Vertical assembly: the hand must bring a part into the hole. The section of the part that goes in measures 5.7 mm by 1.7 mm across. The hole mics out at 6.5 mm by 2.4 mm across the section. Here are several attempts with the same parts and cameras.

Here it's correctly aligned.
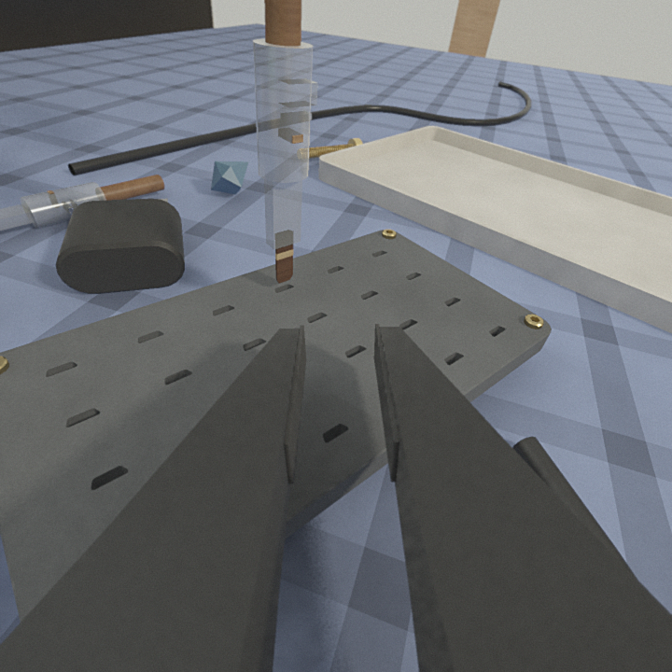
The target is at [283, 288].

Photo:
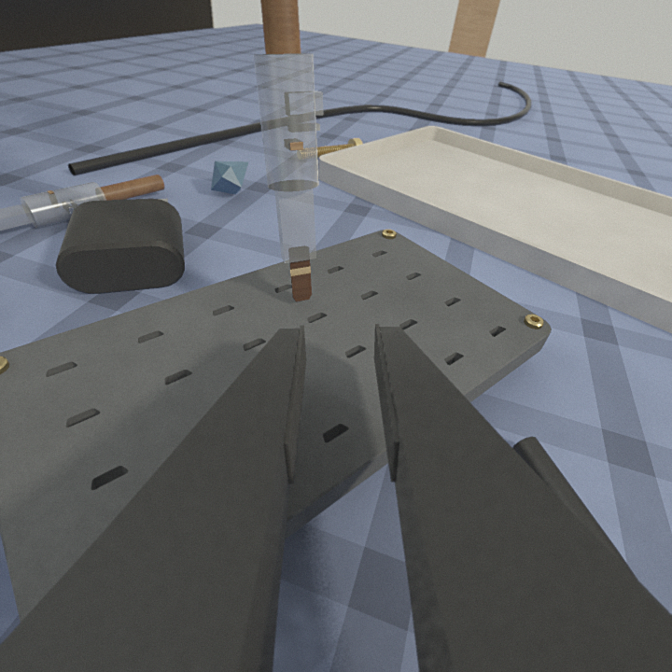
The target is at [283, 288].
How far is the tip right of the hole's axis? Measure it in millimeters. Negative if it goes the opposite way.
6

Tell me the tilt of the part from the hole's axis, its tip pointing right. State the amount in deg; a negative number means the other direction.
5
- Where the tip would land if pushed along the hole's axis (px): [302, 304]

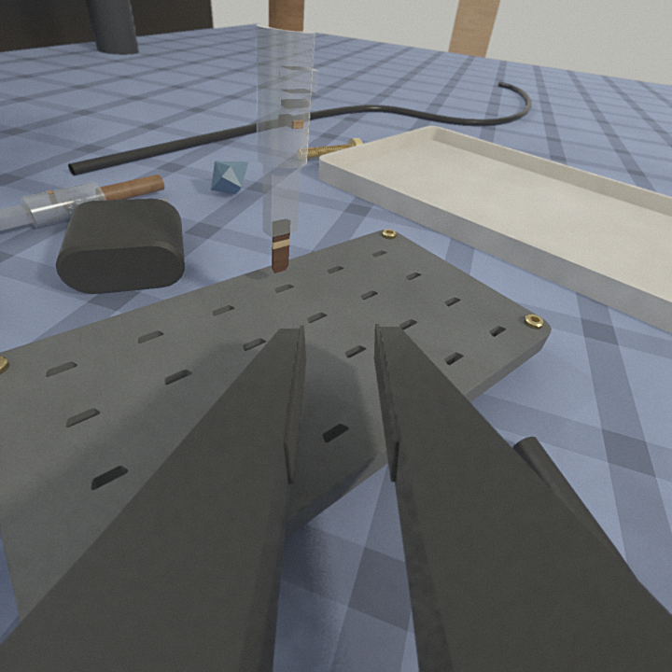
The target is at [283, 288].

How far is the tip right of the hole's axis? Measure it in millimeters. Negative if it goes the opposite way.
-1

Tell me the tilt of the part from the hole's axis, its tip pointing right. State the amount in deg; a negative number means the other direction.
-2
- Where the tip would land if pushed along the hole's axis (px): [279, 284]

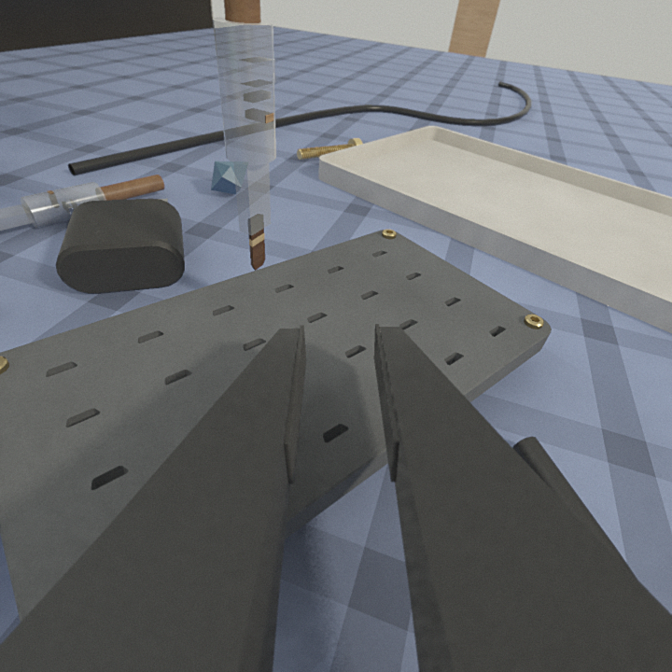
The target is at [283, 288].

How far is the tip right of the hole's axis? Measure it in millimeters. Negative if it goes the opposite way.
-7

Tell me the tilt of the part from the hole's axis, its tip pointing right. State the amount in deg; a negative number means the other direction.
1
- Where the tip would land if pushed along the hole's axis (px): [258, 282]

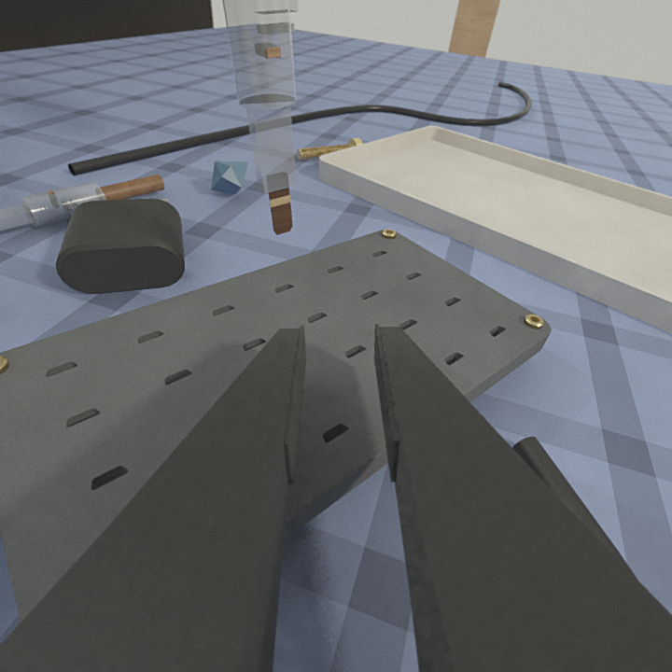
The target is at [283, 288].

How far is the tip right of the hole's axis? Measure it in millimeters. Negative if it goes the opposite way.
0

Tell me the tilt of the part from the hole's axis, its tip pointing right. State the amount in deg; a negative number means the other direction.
6
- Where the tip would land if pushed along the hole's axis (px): [282, 290]

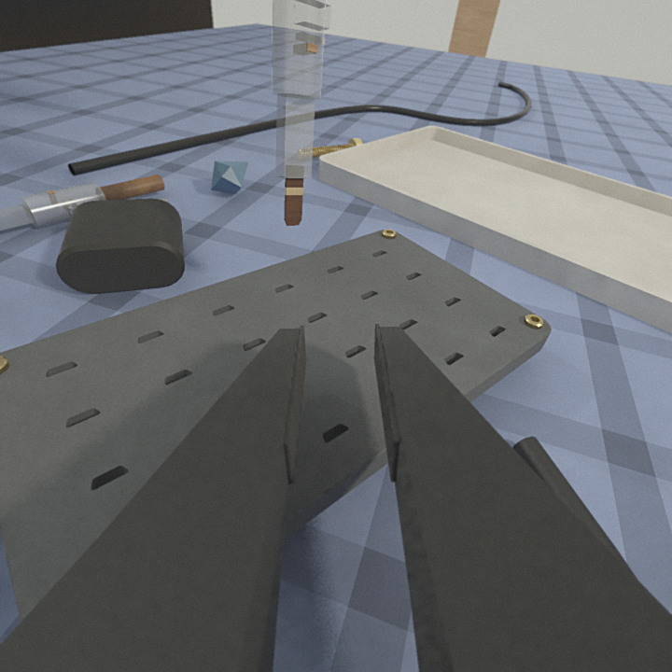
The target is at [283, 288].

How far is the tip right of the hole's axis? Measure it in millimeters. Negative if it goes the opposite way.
2

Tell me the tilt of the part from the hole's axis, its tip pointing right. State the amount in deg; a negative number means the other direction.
-1
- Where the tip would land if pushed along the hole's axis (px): [291, 279]

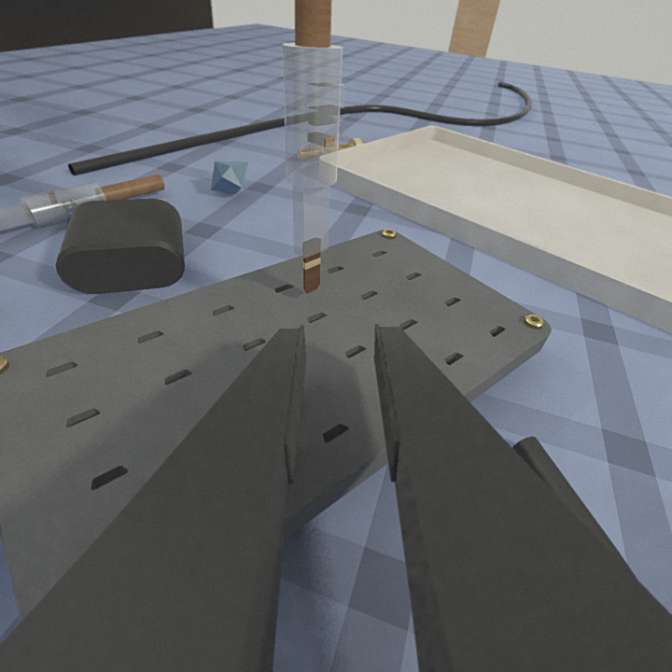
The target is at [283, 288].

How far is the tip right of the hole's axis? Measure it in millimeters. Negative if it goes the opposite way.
8

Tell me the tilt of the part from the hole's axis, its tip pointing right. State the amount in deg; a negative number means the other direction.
2
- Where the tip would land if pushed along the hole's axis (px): [310, 299]

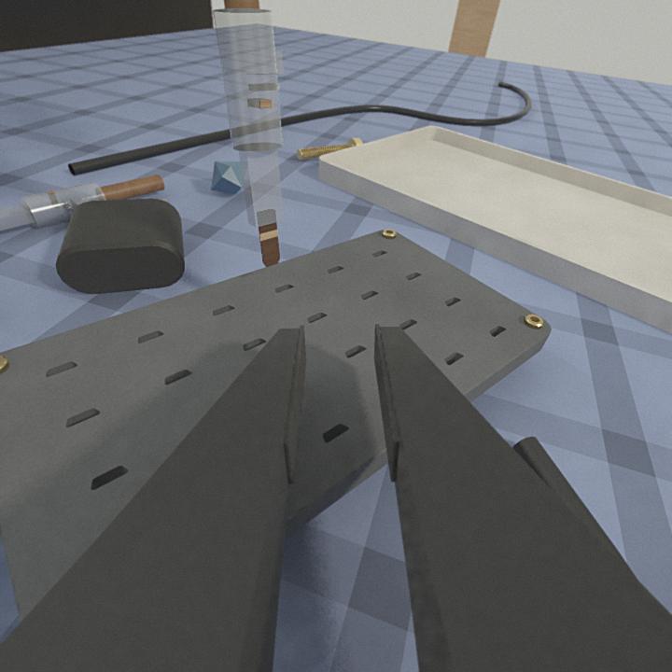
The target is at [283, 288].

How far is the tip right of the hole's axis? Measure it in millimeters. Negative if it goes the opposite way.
-4

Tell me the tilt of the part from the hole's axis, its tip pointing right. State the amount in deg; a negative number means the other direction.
5
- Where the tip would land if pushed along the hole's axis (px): [271, 286]
